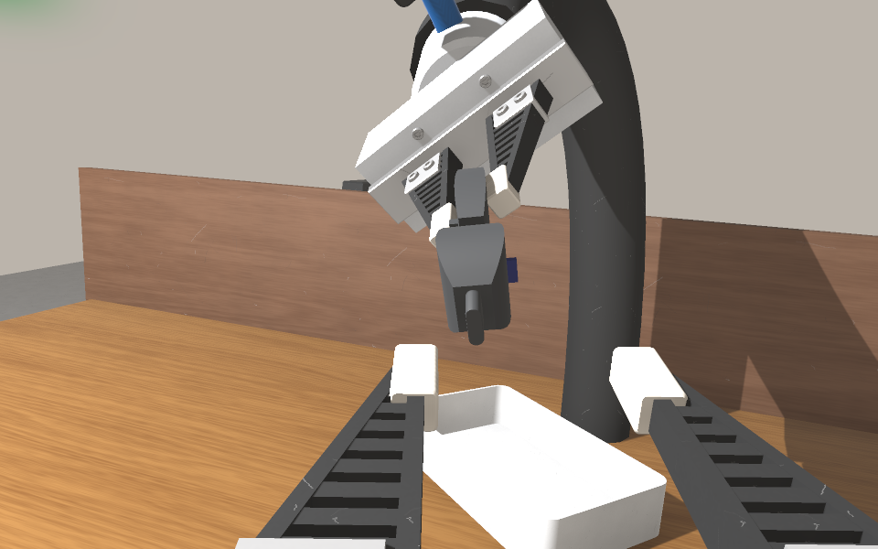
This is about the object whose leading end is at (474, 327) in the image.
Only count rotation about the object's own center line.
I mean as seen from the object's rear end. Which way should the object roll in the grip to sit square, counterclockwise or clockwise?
Clockwise
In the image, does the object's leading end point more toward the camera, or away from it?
Toward
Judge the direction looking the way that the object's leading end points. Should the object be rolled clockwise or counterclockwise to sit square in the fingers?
Clockwise
